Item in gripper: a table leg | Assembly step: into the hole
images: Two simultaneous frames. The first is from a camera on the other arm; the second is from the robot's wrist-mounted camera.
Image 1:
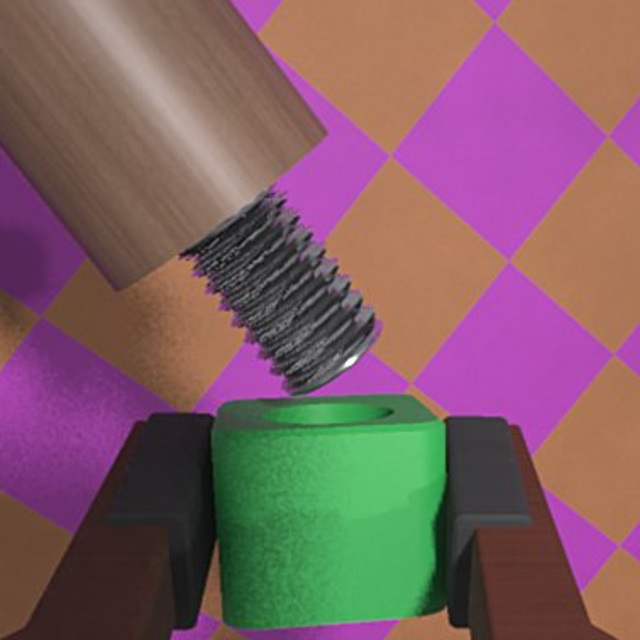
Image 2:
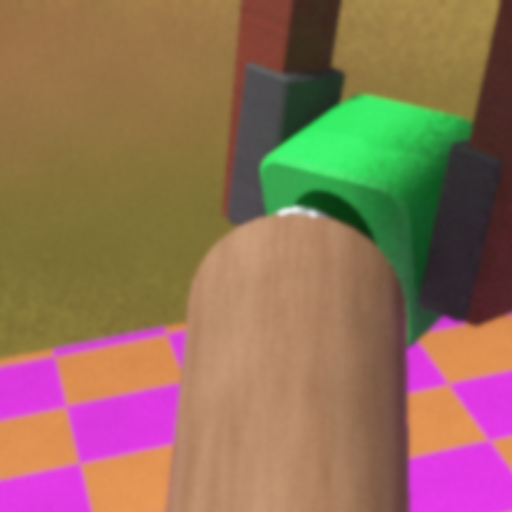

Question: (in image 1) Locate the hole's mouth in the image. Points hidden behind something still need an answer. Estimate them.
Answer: (328, 413)
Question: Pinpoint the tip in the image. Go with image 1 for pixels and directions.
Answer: (336, 360)
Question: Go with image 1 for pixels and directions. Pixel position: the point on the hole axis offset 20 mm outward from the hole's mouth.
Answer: (323, 258)
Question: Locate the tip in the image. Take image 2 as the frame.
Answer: (301, 253)
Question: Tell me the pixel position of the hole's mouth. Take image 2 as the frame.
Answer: (333, 240)
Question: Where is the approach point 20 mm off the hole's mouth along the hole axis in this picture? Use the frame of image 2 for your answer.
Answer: (260, 300)
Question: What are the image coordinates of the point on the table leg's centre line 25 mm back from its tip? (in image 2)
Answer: (298, 324)
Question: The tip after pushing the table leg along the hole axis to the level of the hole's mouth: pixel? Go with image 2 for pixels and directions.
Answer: (326, 232)
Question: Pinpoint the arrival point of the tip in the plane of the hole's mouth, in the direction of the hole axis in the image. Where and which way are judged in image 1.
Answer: (338, 413)
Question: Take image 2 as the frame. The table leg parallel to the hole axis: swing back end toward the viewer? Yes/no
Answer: No
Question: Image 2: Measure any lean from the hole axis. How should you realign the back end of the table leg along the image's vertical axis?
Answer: Tilt it up
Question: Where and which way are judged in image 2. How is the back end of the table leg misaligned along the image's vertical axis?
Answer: Tilted down
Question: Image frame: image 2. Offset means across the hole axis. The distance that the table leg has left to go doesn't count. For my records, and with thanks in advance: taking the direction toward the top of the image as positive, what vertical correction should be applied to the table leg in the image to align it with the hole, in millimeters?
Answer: -1.6 mm
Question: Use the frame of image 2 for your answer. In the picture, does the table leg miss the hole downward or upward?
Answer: It misses upward in the picture.
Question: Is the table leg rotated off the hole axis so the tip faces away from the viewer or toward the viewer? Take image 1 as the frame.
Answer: Away
